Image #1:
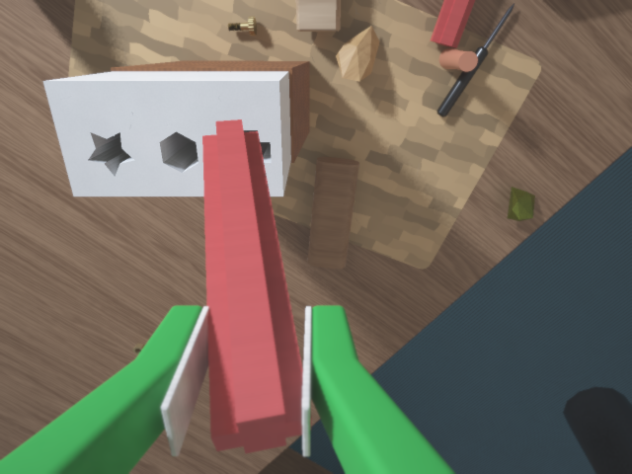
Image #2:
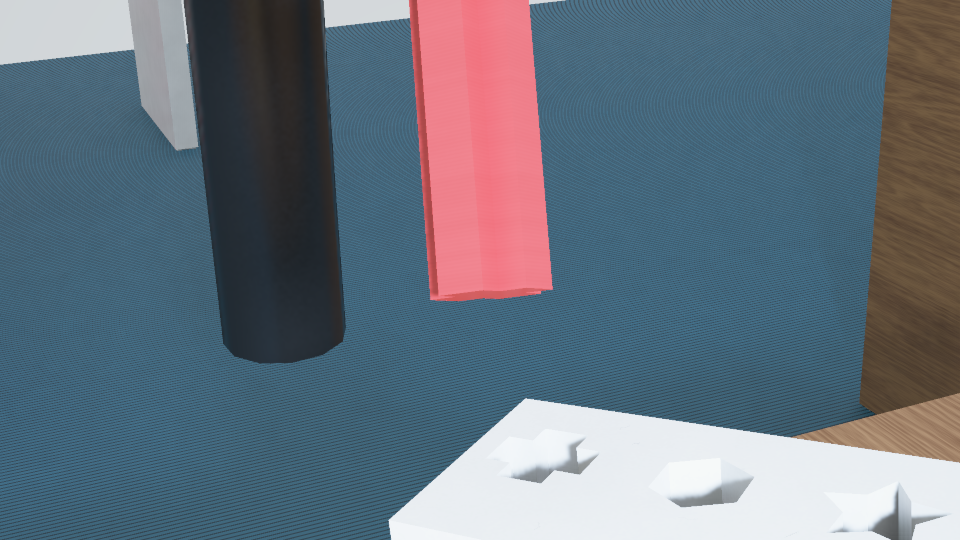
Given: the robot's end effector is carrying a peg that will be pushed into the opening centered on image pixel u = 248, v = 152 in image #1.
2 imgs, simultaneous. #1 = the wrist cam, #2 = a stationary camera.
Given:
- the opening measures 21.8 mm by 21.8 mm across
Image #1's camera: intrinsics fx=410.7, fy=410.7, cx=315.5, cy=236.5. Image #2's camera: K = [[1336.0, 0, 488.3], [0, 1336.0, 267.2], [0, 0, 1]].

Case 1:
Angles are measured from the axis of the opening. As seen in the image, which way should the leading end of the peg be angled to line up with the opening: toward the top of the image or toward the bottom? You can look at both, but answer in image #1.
bottom

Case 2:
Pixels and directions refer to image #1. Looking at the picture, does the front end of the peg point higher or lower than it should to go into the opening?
higher

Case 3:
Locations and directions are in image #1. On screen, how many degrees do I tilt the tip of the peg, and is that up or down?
22.2°, down

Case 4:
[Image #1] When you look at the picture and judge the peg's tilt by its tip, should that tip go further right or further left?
The tip should go further right.

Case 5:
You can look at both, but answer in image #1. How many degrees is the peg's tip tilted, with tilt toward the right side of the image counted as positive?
-11.4°

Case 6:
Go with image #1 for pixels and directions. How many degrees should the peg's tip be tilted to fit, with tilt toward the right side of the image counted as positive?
11.4°

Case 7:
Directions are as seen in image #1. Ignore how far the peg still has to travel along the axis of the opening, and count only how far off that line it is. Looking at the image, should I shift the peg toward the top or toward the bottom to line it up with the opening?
Shift it toward the bottom of the image.

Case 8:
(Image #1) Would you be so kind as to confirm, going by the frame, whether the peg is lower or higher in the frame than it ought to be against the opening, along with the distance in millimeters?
Higher, 13.2 mm

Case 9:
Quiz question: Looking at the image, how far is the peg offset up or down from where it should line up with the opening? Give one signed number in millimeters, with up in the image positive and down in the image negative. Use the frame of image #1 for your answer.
+13.2 mm
